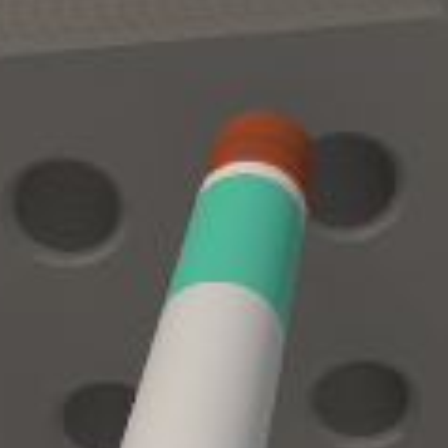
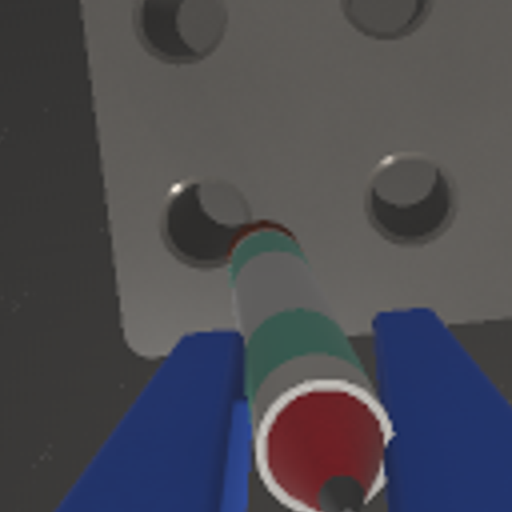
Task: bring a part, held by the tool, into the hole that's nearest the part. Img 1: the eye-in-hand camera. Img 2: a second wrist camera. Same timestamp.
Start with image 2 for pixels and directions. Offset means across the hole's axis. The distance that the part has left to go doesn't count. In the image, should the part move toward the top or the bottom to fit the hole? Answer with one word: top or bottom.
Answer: top
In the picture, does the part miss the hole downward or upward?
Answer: It misses downward in the picture.
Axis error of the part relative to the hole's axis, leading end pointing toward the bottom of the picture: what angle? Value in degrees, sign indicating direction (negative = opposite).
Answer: 0
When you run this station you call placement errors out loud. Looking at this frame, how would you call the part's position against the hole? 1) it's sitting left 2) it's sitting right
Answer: 2
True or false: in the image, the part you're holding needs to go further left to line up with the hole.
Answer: True
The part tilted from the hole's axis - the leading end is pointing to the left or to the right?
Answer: Left
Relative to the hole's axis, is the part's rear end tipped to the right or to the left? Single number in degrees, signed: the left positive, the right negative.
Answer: -7
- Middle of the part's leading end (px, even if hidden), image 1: [265, 151]
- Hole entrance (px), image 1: [343, 188]
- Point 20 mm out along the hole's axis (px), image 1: [354, 299]
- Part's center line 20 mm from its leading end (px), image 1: [239, 259]
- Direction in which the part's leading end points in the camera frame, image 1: [0.09, -0.51, 0.86]
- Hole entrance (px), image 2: [205, 222]
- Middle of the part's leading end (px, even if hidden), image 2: [263, 255]
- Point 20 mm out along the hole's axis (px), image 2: [188, 242]
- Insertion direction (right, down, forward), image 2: [0.04, -0.07, 1.00]
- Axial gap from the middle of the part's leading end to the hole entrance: 0.6 mm
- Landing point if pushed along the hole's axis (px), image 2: [263, 255]
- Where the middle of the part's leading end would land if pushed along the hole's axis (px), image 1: [265, 148]
